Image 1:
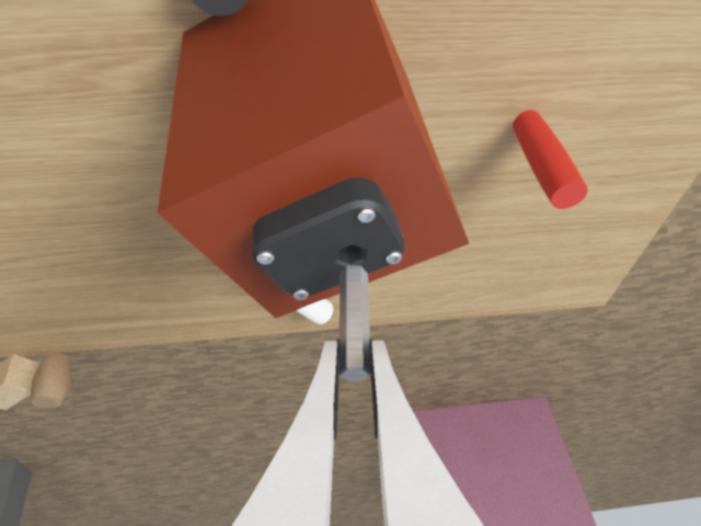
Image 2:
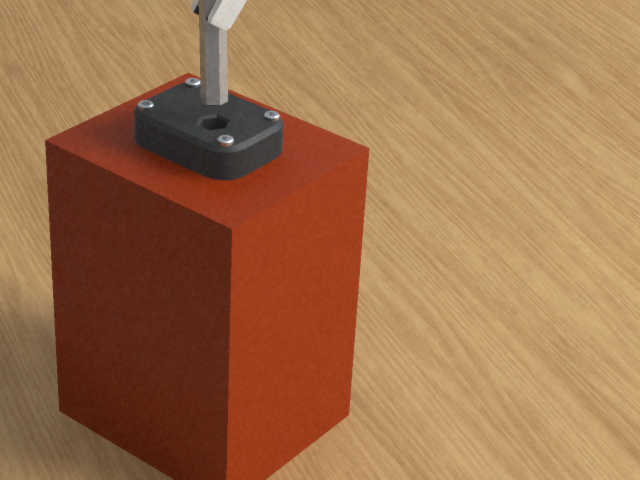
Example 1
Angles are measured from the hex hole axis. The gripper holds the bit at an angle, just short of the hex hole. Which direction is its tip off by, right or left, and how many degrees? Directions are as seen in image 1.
Right, 7 degrees

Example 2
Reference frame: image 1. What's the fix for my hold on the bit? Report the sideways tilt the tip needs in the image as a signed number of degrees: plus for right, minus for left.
-7°

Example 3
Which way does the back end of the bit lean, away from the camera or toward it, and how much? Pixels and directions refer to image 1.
Toward the camera, 2 degrees.

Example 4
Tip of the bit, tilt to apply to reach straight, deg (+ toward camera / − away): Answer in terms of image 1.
2°

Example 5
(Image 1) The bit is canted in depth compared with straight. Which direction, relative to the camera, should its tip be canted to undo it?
Toward the camera
